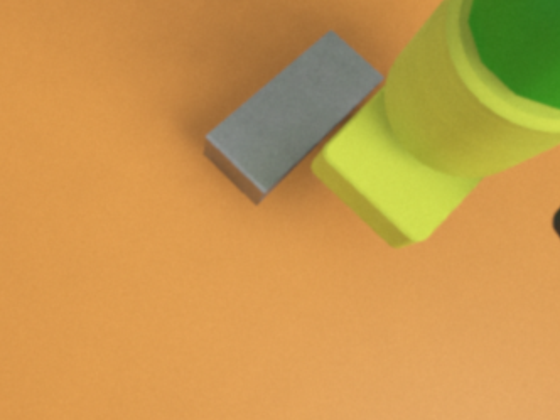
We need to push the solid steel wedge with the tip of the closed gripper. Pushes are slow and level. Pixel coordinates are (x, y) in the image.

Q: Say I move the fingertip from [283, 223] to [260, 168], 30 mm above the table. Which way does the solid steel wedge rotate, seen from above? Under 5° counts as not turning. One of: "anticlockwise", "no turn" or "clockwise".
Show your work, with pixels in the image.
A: In the image, it goes mostly up.
The center of mass is at [278, 128]. Projected to the push's height, it's at [283, 119].
The push's line passes left of the center of mass.
Pushing up, left of the center of mass, turns it clockwise.
Answer: clockwise
